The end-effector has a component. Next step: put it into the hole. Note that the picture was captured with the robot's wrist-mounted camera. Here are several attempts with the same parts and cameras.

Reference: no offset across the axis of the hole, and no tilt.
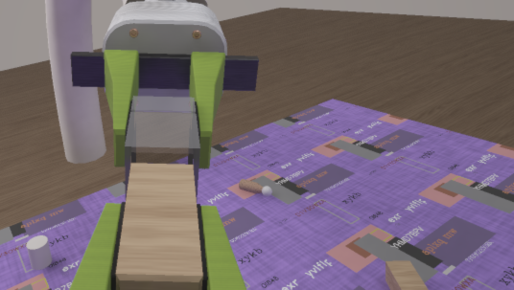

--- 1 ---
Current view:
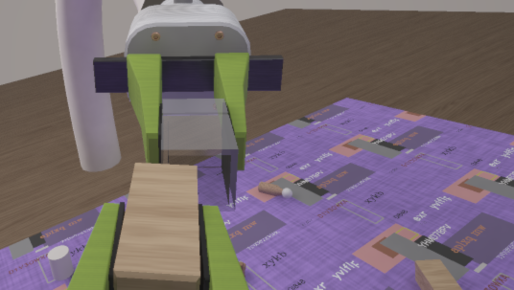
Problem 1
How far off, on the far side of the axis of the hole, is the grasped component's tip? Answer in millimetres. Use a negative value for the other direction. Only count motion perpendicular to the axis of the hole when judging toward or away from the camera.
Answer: 0.5
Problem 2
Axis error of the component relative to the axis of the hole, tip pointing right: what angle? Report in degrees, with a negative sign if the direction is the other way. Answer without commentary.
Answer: 2
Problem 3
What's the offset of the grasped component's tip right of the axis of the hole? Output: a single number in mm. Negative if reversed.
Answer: -11.6

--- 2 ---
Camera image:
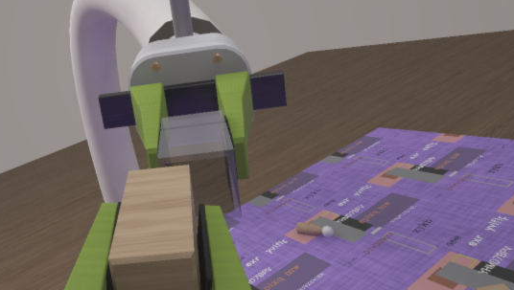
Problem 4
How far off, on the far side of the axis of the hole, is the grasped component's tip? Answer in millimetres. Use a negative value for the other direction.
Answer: 1.7
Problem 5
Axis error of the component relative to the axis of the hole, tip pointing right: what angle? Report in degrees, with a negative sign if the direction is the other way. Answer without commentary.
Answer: 0
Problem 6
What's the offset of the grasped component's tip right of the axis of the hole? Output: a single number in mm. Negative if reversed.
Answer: -12.7

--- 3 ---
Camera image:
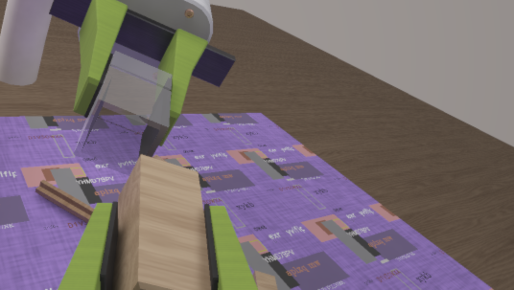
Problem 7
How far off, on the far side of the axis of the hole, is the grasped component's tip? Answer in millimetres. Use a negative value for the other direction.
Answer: 8.0
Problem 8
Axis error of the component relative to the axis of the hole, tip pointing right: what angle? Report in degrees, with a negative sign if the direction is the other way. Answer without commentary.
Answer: -5
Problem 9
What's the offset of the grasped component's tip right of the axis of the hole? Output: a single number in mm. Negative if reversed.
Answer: 14.8

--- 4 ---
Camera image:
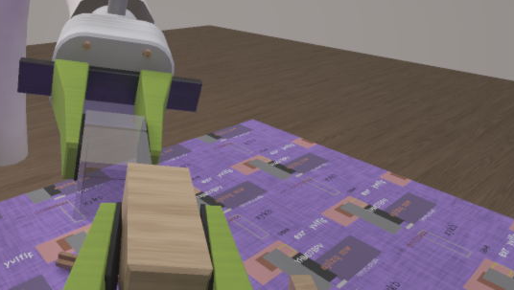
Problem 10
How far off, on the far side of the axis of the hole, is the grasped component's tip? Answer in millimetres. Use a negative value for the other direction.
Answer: -7.6
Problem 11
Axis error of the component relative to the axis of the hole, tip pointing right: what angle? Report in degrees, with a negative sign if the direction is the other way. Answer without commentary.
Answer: 2
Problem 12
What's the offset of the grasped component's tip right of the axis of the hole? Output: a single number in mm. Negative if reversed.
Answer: 14.8

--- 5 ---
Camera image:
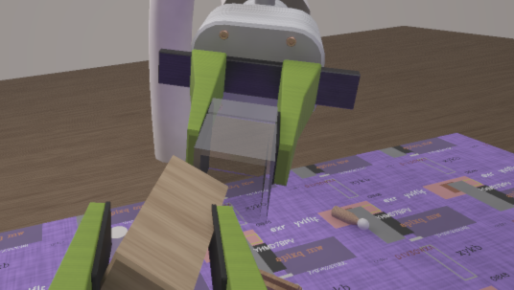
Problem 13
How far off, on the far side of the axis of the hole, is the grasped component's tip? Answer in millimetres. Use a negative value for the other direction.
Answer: 5.4
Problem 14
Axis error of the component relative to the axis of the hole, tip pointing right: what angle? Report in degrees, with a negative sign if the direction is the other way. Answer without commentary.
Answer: 4
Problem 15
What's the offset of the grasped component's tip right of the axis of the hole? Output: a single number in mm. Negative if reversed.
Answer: -12.7

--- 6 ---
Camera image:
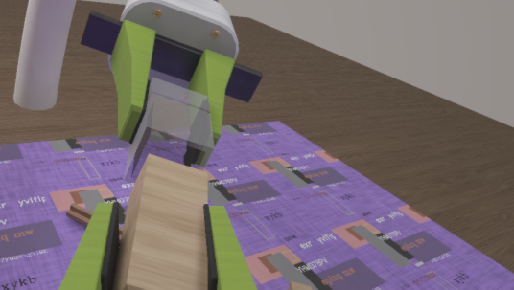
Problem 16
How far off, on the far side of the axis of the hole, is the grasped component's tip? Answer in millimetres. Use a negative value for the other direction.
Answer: -2.1
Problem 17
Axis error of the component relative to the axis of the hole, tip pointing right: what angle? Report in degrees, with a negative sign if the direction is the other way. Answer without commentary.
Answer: 3
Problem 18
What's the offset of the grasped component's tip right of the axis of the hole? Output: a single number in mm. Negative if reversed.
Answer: 0.2

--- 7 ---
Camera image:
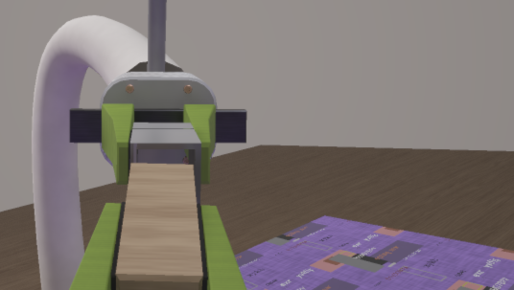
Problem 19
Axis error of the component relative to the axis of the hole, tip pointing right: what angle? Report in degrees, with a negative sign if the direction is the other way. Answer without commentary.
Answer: 5
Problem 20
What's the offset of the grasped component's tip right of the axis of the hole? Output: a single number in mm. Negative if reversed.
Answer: -1.8
